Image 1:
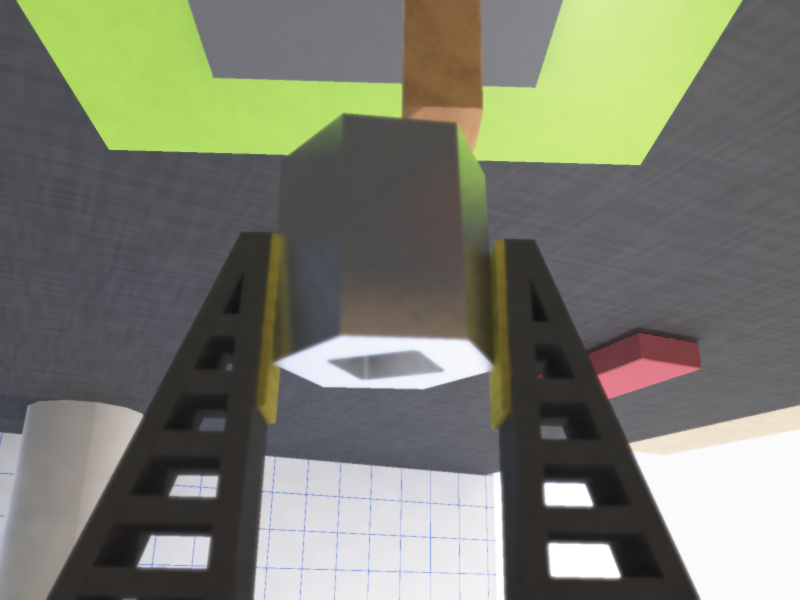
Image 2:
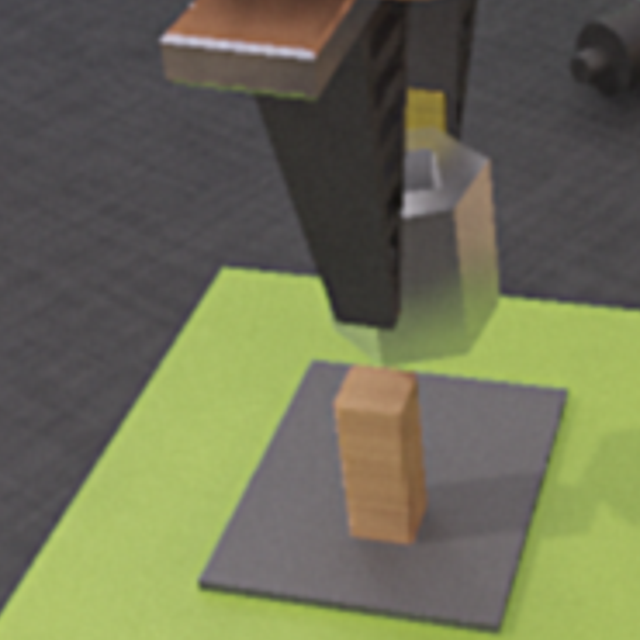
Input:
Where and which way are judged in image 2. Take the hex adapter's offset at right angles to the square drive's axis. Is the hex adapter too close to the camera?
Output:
No.
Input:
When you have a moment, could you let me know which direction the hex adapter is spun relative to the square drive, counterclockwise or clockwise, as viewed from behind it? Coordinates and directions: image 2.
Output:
Counterclockwise
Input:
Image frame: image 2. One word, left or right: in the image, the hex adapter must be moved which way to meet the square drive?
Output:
left
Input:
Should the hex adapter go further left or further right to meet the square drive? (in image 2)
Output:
left
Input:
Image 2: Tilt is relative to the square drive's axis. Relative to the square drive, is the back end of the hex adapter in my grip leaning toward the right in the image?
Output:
No
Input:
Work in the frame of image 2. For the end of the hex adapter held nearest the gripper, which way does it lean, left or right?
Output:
left
